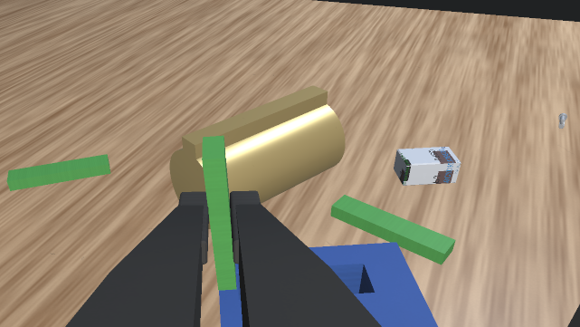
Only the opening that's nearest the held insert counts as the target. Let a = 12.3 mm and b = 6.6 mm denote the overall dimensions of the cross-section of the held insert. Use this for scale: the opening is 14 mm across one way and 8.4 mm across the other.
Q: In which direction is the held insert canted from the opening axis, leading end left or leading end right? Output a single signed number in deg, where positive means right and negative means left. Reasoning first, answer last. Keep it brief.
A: Leading end at [227, 277]
50 mm back along its center line: [215, 168]
If it were straight, that would be at [220, 162]
The difference has a component of 5.3 px left
At about 3.2 px/mm, that's 5.3 / 3.2 = 1.7 mm
Its back end leans asin(1.7 / 50) = 2° that way, so its leading end points right
So: 2

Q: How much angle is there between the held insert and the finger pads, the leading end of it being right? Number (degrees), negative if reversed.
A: 4

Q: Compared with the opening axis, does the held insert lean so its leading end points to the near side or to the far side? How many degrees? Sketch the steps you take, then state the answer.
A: If it were straight, the held insert would be seen about 46° from end-on
It's seen about 42° from end-on
Its back end leans 46 - 42 = 4° to the near side, so its leading end points to the far side
So: 4 degrees to the far side
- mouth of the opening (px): [248, 284]
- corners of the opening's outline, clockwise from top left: [236, 272], [257, 271], [261, 297], [239, 299]

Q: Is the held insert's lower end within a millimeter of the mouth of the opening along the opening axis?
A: no
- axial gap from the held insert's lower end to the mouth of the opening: 5.5 mm
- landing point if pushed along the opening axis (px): [227, 287]
